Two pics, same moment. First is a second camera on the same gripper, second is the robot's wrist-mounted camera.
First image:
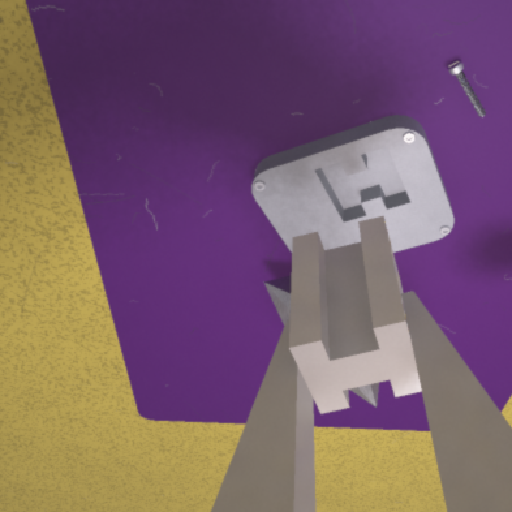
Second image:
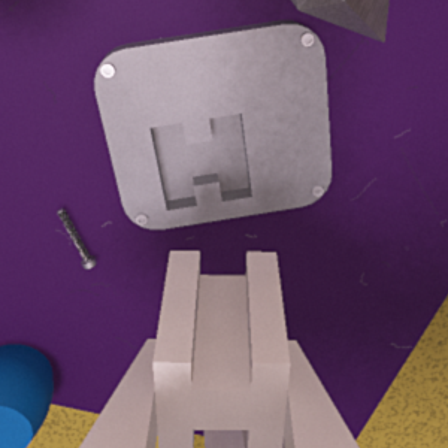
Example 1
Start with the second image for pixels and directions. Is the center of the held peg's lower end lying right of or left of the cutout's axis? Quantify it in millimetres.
Right, 0.3 mm
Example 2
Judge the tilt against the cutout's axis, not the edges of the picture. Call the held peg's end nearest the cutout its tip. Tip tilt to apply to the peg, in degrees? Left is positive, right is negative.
+6°
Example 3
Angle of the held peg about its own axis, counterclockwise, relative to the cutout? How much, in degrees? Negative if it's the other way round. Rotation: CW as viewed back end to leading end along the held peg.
-8
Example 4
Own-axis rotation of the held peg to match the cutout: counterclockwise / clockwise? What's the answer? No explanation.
Counterclockwise
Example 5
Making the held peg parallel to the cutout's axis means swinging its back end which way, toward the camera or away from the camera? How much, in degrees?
Toward, 4°
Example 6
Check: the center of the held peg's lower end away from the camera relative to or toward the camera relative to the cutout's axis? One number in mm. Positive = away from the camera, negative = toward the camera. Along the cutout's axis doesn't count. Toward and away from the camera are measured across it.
16.7
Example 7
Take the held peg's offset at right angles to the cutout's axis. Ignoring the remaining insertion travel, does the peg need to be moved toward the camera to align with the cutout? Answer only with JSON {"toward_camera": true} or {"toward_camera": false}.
{"toward_camera": true}
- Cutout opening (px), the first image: (364, 186)
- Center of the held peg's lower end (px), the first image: (349, 260)
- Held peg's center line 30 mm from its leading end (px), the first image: (357, 338)
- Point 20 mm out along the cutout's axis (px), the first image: (365, 220)
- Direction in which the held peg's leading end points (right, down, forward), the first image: [-0.10, -0.56, 0.82]
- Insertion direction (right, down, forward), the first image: [-0.03, -0.63, 0.77]
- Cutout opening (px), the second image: (202, 163)
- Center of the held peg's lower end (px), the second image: (222, 293)
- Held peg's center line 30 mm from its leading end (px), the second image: (221, 376)
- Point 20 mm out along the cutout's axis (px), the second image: (206, 186)
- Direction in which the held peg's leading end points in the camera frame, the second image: [0.00, -0.51, 0.86]
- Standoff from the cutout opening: 54.6 mm
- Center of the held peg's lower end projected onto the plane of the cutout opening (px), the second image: (210, 207)
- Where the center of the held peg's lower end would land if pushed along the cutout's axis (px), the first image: (348, 155)
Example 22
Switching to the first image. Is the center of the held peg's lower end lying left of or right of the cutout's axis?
Left
